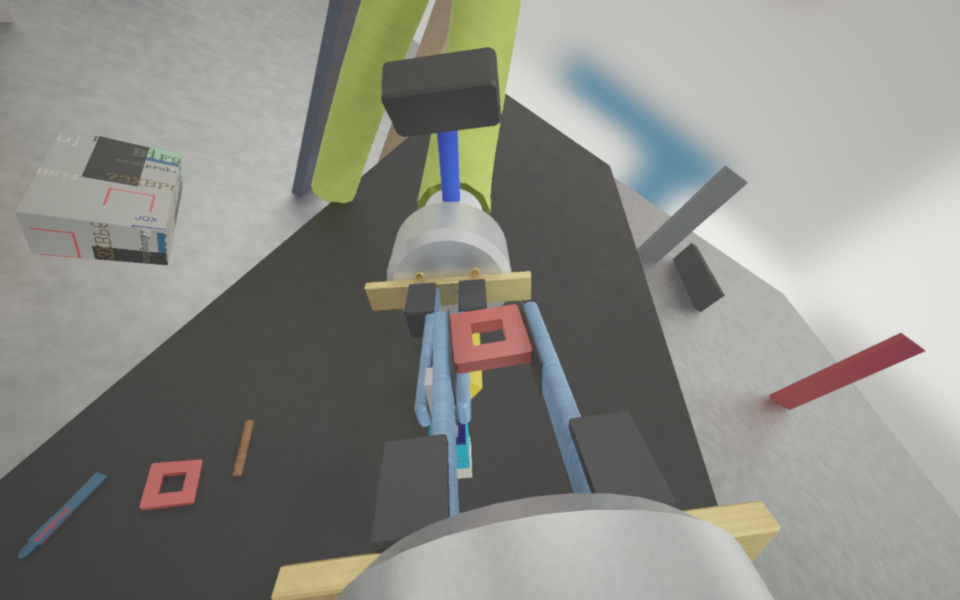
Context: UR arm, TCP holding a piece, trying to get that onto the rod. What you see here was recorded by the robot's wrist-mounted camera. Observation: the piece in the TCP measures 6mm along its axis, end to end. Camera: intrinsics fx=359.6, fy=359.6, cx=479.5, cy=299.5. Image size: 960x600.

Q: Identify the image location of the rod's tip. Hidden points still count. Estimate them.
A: (437, 375)

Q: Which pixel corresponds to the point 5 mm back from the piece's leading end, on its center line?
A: (488, 333)

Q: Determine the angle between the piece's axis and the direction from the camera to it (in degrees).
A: 46 deg

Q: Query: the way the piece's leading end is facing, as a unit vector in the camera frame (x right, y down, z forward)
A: [0.10, 0.79, 0.60]

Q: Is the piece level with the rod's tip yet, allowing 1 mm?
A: No

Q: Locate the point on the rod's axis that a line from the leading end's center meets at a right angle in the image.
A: (431, 349)

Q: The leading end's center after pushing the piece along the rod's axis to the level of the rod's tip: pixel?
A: (491, 368)

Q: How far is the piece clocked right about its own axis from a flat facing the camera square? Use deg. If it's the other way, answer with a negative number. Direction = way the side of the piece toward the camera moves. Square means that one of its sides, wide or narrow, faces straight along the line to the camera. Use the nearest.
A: 4

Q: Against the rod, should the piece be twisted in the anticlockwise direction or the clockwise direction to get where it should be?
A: clockwise

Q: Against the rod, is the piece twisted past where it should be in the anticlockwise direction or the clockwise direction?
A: anticlockwise

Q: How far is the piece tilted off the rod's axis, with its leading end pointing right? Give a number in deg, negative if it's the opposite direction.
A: 2

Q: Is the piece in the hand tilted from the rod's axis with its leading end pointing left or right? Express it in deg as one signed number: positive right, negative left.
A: 2

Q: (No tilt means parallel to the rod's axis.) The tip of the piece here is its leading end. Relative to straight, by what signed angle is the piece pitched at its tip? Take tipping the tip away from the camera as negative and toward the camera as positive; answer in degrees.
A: -3°

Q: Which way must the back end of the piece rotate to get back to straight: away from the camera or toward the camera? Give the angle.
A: Away from the camera, 3°

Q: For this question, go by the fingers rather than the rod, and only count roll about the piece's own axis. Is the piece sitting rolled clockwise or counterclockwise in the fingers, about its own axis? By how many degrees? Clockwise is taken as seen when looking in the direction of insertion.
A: Counterclockwise, 2 deg
